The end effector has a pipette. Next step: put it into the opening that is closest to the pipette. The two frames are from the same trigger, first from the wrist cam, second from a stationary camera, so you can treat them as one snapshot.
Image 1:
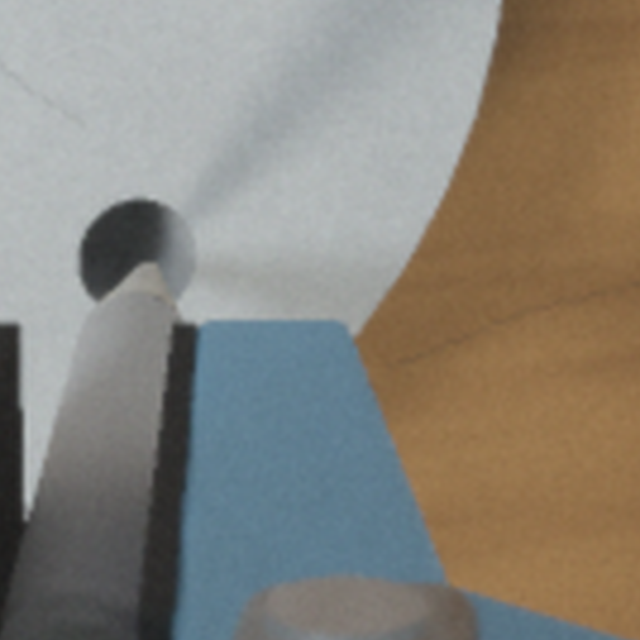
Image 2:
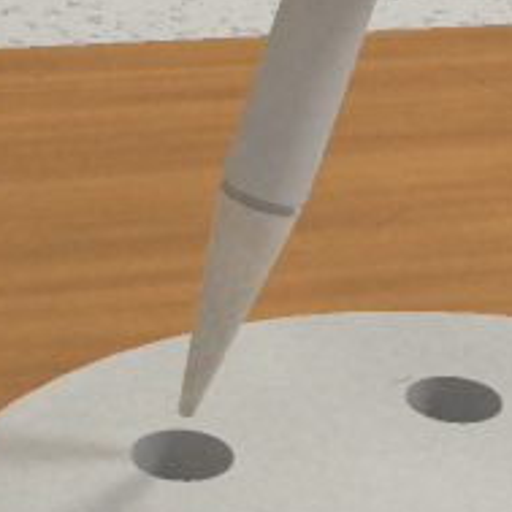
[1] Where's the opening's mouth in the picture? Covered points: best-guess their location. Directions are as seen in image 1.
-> (137, 258)
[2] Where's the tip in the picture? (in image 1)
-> (148, 271)
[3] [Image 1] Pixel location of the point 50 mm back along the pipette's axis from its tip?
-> (106, 503)
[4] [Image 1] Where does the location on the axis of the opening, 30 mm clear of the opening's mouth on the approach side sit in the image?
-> (246, 363)
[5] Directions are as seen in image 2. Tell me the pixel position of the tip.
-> (185, 413)
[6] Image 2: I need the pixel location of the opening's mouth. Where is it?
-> (182, 455)
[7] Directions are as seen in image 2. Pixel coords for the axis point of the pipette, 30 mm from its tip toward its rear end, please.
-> (300, 81)
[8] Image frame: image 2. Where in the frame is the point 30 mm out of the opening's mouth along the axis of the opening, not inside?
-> (203, 121)
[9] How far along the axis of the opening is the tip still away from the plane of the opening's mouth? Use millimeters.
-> 4 mm
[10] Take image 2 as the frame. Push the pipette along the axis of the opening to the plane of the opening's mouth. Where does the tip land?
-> (182, 454)
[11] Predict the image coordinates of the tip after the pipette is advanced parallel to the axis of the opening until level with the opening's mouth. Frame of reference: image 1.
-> (136, 260)
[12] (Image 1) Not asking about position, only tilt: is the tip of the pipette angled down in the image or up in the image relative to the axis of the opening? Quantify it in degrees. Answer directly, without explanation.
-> Up, 1 degree
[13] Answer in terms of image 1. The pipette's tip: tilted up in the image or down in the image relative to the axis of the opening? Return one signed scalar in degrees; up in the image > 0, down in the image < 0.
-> 1
